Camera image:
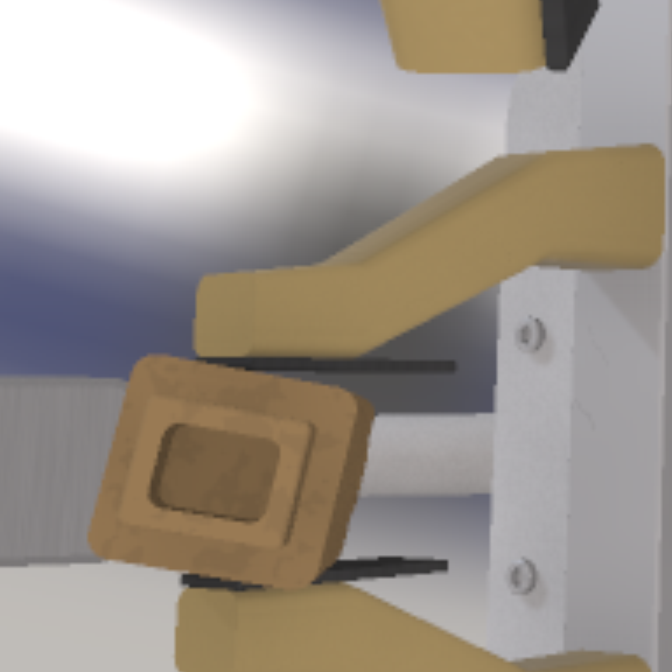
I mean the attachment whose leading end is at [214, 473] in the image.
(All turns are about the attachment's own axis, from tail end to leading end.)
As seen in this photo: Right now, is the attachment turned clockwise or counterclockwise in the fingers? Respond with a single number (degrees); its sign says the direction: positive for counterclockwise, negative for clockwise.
-11
